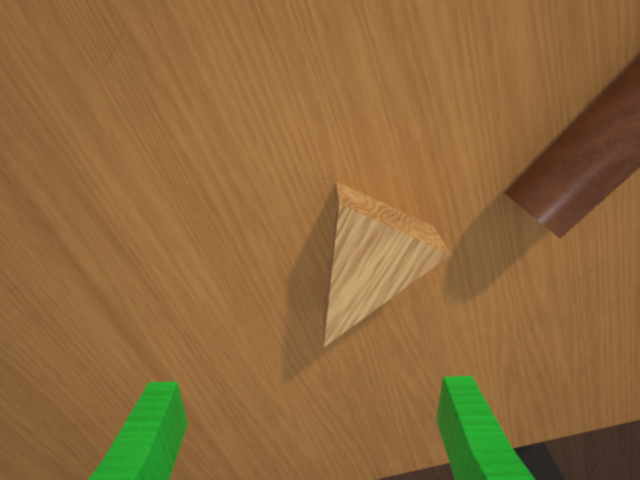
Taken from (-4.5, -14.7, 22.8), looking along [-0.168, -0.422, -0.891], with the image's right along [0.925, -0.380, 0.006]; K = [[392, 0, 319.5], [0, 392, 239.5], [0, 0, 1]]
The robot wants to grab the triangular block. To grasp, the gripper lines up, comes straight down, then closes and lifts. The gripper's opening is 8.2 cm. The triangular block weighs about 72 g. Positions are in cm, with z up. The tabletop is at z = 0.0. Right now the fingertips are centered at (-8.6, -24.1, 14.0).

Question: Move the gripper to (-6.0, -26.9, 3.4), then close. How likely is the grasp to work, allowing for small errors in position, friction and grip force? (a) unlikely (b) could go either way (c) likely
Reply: c

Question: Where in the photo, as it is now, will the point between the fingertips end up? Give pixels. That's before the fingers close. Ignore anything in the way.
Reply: (374, 270)
